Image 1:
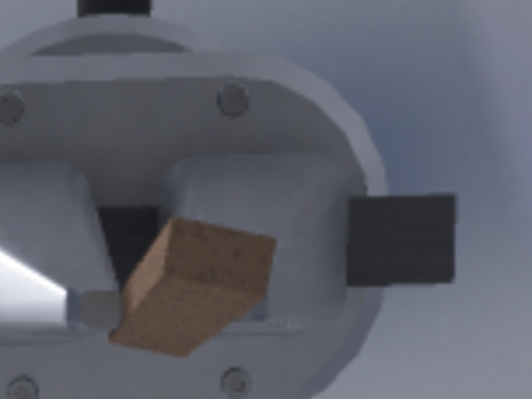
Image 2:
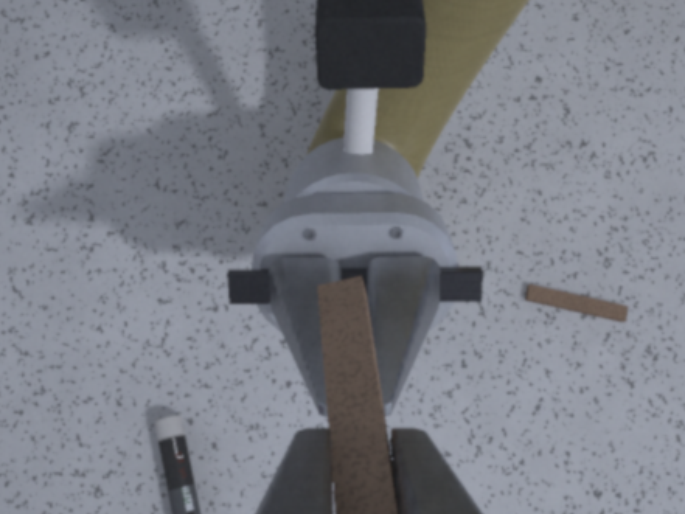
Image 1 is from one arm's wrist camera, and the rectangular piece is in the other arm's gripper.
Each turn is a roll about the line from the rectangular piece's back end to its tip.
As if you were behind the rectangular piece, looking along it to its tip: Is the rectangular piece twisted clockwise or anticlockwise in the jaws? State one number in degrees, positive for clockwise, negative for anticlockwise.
-13

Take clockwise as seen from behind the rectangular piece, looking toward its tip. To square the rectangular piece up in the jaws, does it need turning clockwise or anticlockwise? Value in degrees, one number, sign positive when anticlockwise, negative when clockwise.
-13

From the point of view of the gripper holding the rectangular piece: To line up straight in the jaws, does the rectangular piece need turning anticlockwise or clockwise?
Clockwise

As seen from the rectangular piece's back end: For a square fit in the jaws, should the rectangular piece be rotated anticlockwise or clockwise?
Clockwise
